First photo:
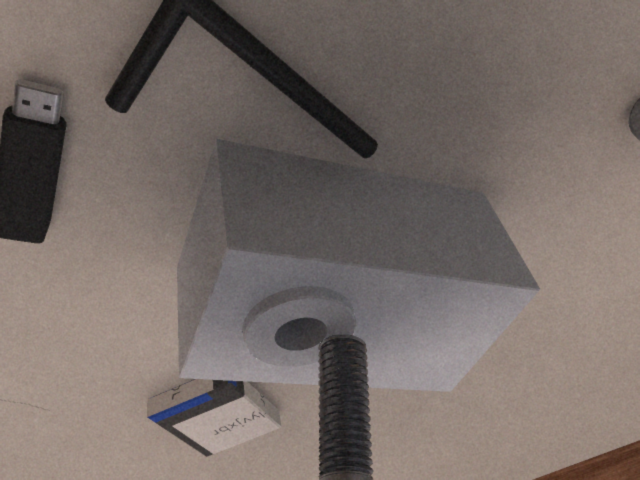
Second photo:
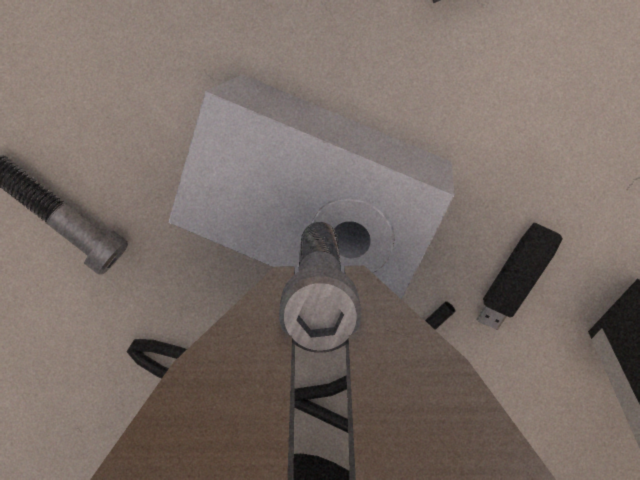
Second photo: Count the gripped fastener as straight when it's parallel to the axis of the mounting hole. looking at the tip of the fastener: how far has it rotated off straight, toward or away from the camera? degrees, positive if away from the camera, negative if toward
+9.8°

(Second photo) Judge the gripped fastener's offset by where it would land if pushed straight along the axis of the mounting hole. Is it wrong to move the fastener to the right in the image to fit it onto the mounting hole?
No

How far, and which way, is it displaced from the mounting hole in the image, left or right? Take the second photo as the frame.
8 mm left

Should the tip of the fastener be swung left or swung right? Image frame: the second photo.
It should be swung right.

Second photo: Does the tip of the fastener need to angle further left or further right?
Further right
